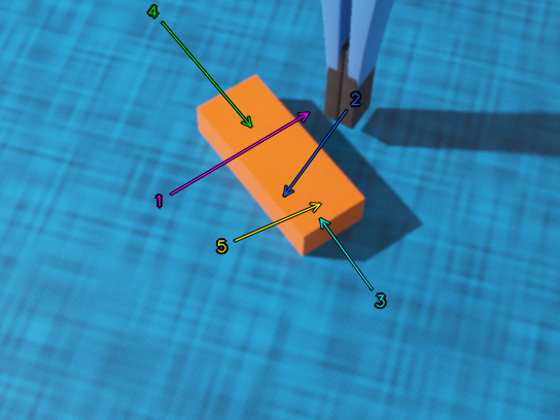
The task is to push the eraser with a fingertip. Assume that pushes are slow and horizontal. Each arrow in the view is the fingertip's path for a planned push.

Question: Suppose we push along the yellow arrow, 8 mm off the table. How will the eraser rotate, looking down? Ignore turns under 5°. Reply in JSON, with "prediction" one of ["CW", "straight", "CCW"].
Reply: {"prediction": "CCW"}
